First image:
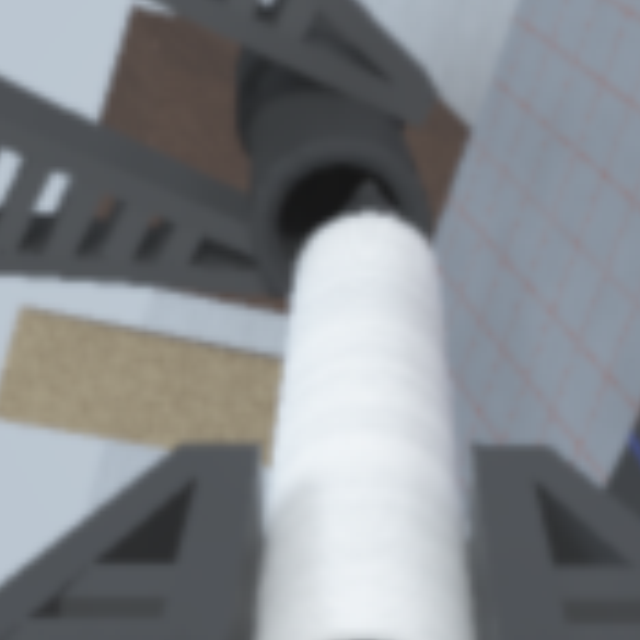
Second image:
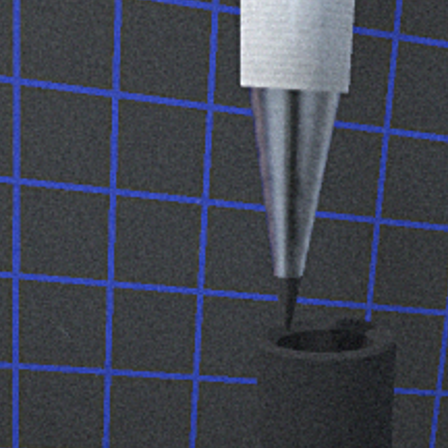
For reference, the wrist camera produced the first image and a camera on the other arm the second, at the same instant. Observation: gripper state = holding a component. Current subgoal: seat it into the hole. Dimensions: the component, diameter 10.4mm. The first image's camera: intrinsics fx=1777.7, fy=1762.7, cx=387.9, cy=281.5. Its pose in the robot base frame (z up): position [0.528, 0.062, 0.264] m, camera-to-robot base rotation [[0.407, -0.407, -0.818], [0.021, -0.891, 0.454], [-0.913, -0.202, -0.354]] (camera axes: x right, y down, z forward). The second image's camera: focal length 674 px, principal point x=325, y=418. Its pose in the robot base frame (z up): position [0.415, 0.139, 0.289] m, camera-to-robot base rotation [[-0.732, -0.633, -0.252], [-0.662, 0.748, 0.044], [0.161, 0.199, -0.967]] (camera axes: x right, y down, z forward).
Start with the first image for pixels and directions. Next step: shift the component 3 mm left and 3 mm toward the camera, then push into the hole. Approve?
No. That move goes the wrong way. Tilt the component's back end 4° right, pivoting on its leading end. Shift the component 3 mm left and 3 mm away from the camera. Then guide it straight in.
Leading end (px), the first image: x=368, y=188
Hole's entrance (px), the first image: x=341, y=228
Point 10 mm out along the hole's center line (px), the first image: x=347, y=262
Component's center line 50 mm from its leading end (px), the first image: x=366, y=430
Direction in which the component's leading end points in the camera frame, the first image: [-0.01, -0.34, 0.94]
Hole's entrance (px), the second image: x=325, y=334
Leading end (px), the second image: x=286, y=327
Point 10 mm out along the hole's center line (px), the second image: x=325, y=243
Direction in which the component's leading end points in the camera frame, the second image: [-0.06, 0.90, 0.44]
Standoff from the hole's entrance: 1 mm
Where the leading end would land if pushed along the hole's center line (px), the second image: x=286, y=333
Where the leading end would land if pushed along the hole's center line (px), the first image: x=368, y=185

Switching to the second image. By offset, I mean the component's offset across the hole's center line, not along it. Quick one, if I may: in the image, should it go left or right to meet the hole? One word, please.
right

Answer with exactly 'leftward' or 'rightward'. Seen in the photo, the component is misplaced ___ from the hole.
leftward
